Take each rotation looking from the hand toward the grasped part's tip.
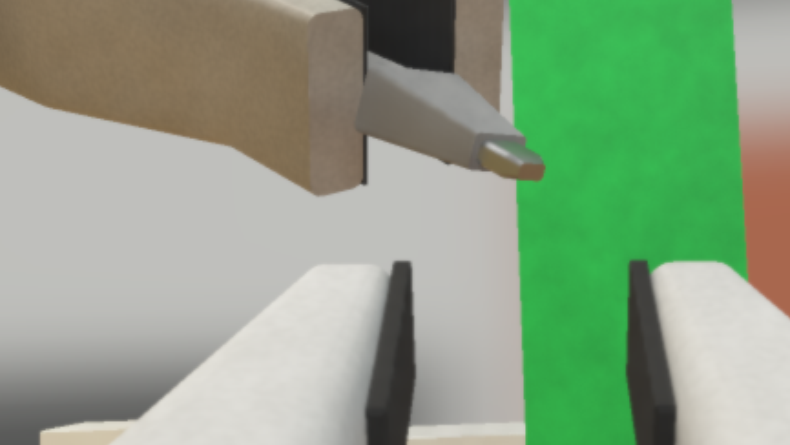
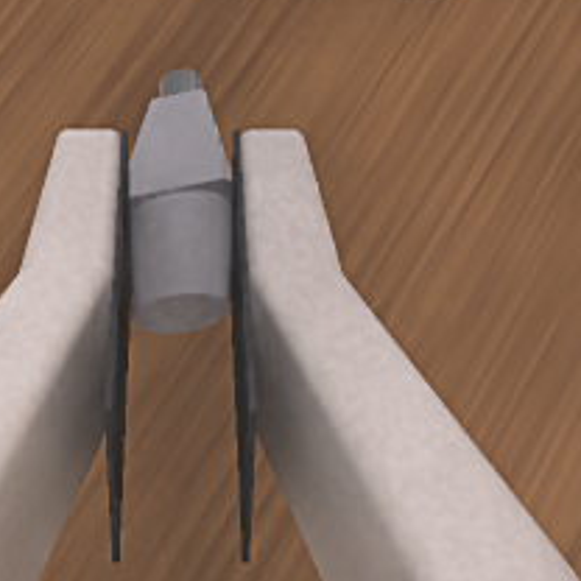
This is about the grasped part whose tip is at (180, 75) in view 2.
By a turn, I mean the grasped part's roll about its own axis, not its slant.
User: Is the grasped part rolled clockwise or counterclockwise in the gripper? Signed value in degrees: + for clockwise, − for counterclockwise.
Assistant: -15

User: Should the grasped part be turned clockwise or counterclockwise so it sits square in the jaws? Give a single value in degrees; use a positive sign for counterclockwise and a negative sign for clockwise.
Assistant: -15

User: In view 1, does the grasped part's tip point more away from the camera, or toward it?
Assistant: toward
